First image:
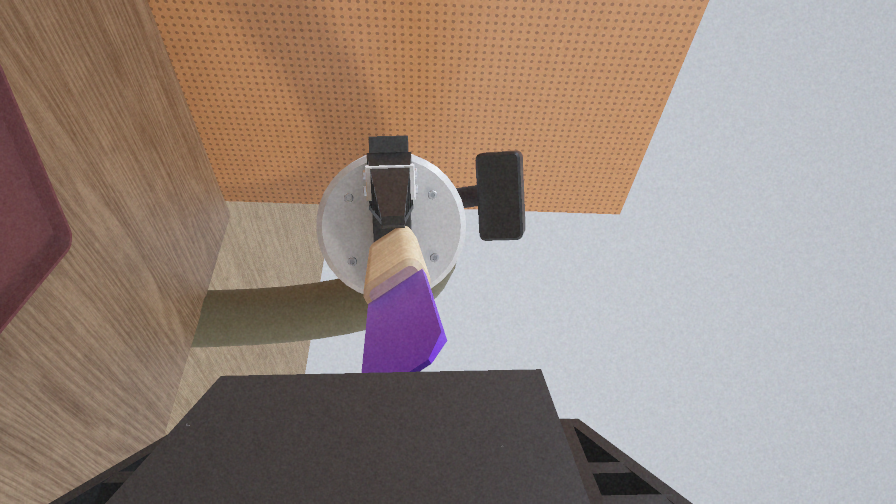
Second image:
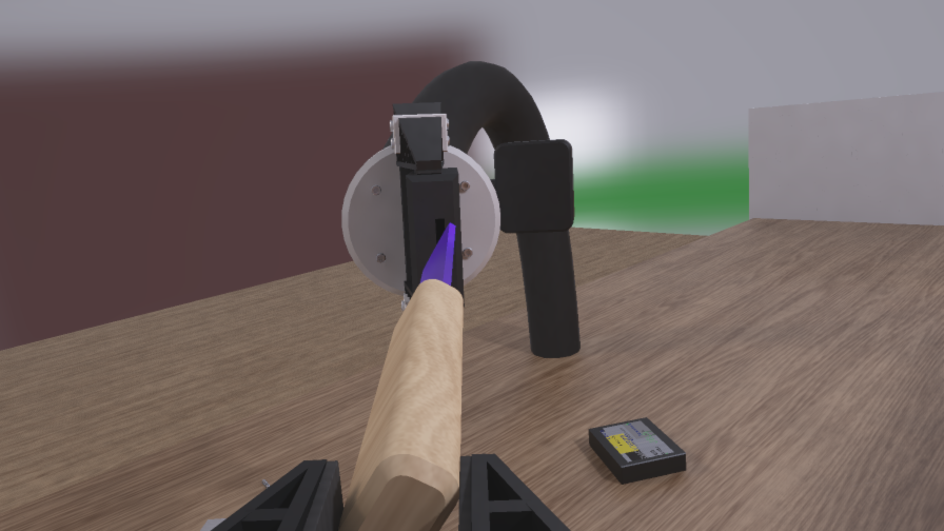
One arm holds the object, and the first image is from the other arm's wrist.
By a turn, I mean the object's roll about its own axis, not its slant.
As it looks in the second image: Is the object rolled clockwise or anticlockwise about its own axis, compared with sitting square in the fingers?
Clockwise
